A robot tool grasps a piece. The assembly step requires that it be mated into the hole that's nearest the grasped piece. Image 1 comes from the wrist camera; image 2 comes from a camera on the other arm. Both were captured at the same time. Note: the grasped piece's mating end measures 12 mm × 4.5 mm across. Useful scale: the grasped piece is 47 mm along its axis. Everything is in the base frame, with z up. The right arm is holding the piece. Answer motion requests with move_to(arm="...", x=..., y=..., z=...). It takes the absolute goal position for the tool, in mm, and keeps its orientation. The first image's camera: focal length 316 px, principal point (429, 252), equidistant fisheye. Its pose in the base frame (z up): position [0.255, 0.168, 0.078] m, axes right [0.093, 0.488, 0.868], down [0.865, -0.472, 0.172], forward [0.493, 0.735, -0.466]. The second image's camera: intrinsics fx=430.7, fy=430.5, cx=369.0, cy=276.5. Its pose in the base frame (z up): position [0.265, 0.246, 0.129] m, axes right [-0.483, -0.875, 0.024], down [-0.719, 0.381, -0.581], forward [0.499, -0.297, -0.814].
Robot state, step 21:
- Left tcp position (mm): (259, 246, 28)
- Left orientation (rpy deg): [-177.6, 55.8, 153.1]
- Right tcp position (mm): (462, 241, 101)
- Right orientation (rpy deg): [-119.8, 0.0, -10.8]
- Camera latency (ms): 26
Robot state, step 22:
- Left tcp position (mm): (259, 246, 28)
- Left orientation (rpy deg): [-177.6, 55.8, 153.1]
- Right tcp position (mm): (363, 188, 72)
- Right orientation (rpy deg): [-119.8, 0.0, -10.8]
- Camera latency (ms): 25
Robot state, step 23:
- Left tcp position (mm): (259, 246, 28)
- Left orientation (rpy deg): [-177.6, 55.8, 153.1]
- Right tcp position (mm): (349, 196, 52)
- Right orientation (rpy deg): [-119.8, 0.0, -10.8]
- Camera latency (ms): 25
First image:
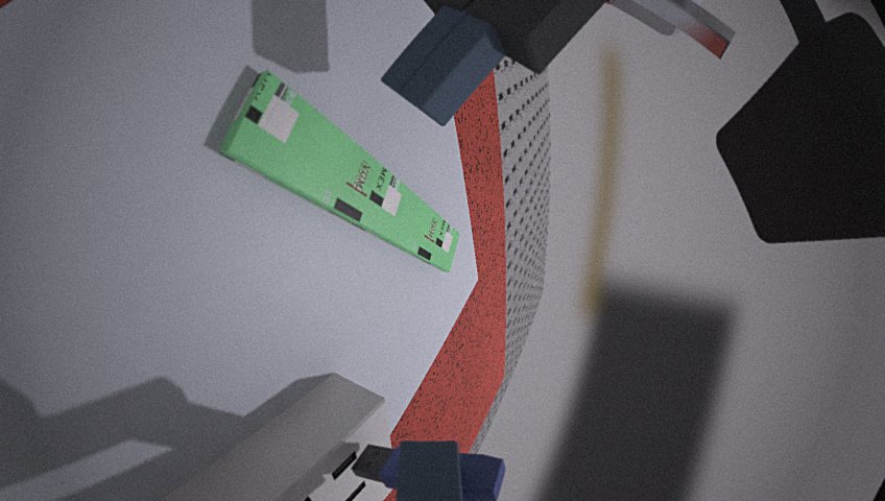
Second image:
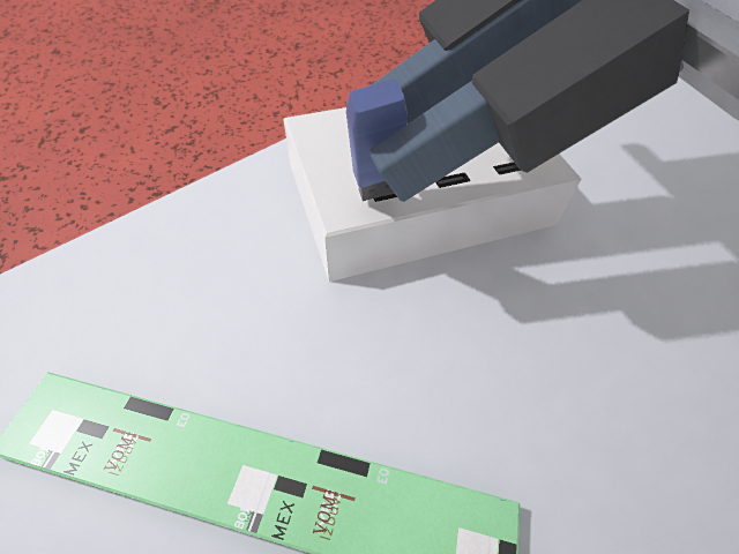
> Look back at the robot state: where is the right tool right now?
(349, 196, 52)
